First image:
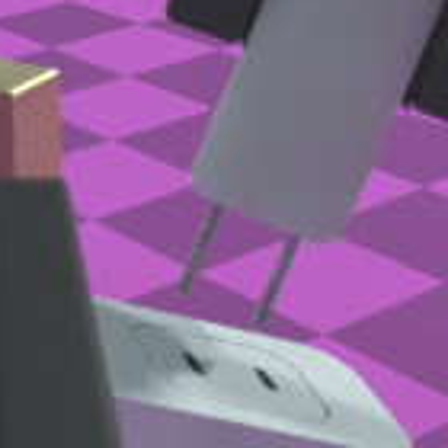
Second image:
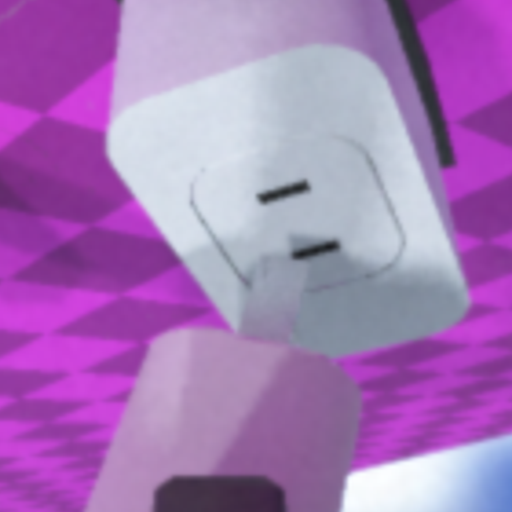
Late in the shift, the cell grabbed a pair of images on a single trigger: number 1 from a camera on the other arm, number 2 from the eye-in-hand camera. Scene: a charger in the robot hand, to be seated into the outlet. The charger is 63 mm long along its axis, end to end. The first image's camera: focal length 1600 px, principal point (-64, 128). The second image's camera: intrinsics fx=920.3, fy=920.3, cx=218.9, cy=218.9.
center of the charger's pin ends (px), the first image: (217, 311)
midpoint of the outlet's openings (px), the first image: (229, 371)
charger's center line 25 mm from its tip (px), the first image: (280, 164)
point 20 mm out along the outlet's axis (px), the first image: (276, 258)
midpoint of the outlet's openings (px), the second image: (300, 222)
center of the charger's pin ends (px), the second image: (283, 291)
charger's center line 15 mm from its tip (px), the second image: (257, 383)
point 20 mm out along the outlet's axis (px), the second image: (310, 347)
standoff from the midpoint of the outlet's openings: 7.7 mm
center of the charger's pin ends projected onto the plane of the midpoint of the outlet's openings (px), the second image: (281, 247)
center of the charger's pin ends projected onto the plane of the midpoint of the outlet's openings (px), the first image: (199, 353)
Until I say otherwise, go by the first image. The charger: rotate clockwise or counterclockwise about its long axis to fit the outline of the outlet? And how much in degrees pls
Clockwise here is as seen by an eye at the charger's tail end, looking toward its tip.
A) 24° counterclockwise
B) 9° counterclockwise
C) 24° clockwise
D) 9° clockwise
A
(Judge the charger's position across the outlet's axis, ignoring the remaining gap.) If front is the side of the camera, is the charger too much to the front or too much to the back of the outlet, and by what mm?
Too much to the back, 1.9 mm.
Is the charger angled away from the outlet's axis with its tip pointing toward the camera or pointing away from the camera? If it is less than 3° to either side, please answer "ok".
toward
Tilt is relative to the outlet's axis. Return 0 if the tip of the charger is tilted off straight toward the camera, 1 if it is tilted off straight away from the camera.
0
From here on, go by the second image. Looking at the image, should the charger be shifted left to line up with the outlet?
No
